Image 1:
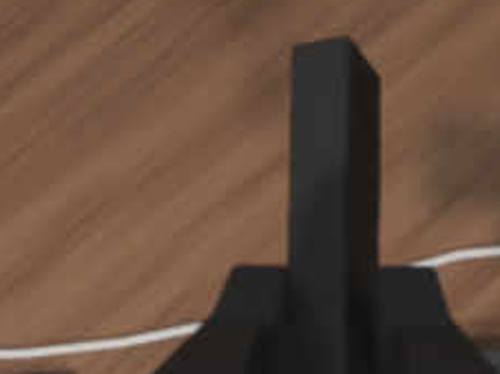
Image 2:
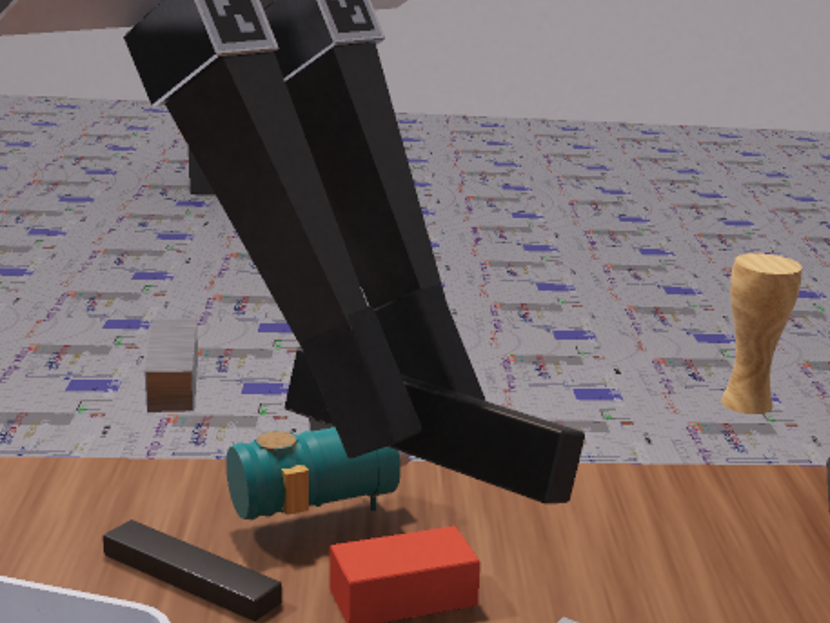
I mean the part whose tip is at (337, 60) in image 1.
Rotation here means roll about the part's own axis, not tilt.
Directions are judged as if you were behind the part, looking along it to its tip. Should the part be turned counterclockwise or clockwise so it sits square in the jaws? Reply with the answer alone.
Clockwise
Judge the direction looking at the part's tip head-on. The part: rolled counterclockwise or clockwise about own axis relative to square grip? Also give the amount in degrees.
20° clockwise
